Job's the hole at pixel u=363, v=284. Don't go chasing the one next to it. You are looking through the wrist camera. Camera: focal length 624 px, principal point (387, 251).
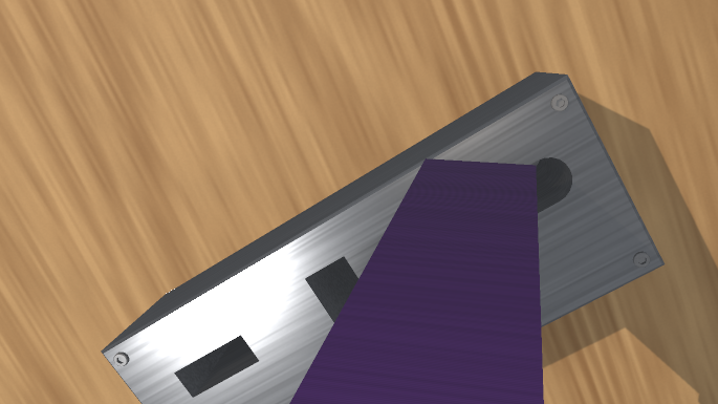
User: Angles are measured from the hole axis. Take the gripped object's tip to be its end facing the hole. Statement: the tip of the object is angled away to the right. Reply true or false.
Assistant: true
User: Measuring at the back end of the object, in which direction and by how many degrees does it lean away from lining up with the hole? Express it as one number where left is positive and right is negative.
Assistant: +8°
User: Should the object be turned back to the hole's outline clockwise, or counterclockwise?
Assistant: counterclockwise
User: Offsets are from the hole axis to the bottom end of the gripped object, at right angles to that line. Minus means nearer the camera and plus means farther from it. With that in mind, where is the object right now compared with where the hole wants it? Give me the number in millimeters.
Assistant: -30.6 mm
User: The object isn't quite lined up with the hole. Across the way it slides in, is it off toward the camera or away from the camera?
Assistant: toward
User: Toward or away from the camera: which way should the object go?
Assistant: Away from the camera
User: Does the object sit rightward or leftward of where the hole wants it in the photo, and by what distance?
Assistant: Rightward, 31.7 mm
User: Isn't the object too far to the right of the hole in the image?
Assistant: Yes
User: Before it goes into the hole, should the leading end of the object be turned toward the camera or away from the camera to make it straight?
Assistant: away
